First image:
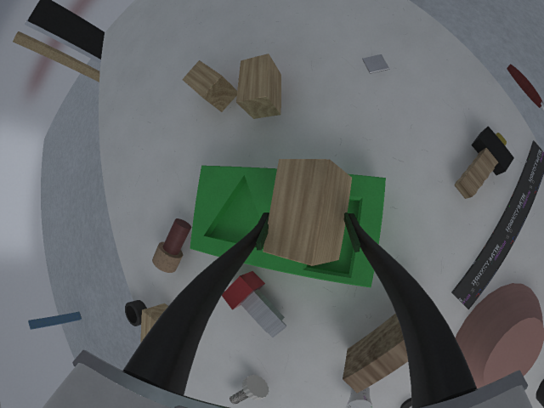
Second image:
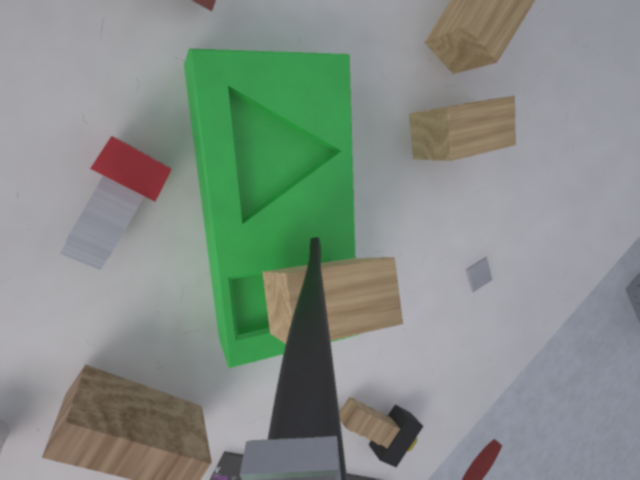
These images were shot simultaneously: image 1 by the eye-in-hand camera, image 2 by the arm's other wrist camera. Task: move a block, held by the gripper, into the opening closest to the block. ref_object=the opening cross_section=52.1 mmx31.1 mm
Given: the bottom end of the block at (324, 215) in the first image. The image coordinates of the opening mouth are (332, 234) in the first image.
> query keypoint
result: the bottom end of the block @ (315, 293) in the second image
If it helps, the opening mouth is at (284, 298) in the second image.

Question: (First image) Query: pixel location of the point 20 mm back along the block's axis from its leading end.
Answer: (310, 212)

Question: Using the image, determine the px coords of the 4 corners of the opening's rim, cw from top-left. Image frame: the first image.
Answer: (315, 195), (359, 199), (348, 274), (305, 267)

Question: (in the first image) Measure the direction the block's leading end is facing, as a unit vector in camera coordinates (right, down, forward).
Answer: [0.59, 0.14, 0.80]

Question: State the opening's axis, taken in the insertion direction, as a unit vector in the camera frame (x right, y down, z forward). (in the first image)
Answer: [0.35, 0.09, 0.93]

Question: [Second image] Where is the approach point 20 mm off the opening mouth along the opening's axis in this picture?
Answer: (297, 313)

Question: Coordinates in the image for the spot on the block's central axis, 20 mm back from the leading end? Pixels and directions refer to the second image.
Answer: (330, 296)

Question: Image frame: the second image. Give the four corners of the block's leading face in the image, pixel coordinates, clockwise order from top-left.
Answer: (263, 272), (355, 259), (362, 313), (270, 332)

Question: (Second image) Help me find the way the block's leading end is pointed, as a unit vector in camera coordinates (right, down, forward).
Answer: [-0.37, 0.06, 0.93]

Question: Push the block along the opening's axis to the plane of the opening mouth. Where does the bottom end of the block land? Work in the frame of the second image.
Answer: (305, 284)

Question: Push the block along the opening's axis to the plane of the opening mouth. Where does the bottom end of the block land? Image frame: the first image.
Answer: (327, 216)

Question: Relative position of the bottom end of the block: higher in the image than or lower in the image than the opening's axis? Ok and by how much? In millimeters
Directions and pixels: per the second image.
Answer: higher, 6.3 mm

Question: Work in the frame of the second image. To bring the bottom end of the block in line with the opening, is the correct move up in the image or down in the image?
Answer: down

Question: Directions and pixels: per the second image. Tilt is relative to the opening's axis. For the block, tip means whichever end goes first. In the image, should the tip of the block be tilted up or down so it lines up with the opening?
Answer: up

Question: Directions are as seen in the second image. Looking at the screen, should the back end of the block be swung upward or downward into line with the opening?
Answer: downward

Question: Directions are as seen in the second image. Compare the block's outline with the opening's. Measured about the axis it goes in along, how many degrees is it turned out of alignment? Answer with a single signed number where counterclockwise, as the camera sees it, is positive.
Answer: -1.8 degrees

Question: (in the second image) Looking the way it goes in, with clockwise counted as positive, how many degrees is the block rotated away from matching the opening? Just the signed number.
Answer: +1.8

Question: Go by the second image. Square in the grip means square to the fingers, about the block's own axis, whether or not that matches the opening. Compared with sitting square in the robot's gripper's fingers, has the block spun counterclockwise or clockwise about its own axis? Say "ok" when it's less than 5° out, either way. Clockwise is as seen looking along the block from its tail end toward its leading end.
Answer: clockwise

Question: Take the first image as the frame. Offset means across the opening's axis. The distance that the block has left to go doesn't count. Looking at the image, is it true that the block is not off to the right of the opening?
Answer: Yes

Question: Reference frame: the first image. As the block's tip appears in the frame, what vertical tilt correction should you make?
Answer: Tip tilted up

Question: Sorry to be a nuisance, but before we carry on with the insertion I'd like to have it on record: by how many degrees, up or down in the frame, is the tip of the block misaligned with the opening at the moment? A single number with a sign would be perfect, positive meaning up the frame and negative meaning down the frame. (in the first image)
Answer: -3.3°
